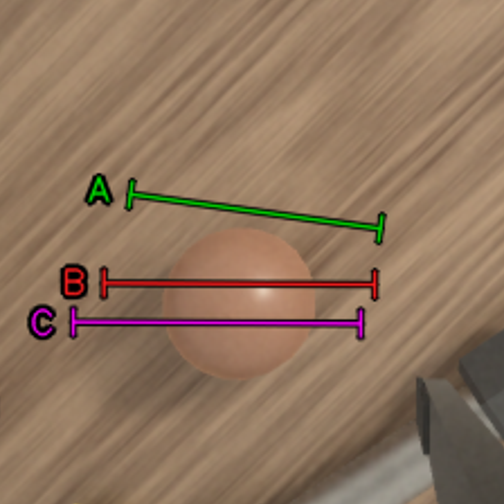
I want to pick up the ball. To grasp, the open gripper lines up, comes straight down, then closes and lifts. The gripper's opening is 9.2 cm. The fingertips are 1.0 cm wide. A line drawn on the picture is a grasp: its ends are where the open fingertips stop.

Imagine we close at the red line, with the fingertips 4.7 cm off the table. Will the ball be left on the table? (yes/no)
yes
